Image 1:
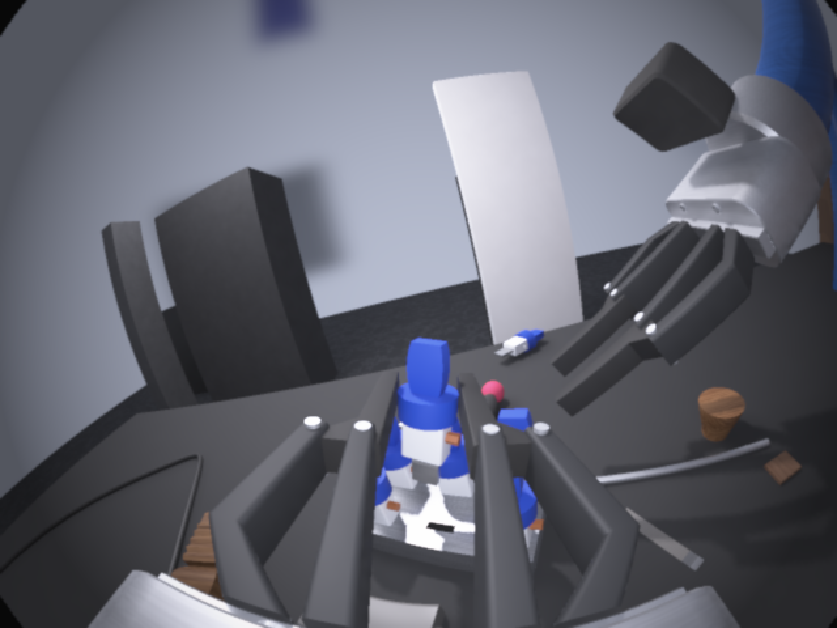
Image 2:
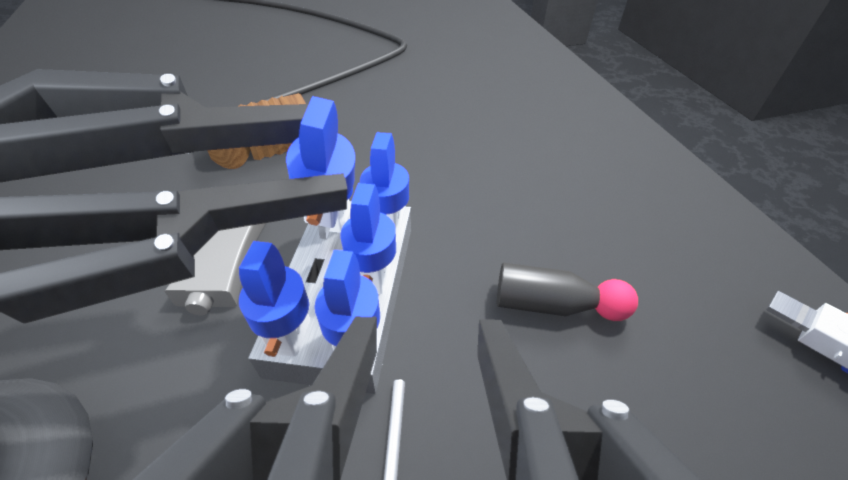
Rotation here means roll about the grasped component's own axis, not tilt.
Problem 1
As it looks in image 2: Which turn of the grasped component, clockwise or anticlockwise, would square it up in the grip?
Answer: anticlockwise
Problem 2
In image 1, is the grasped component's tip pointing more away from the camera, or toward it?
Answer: away
